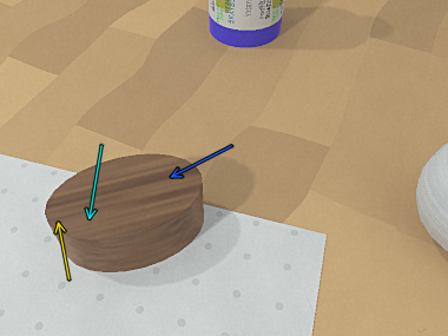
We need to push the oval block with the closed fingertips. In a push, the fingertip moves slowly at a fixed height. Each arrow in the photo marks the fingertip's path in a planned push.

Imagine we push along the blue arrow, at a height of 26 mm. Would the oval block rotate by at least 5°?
No
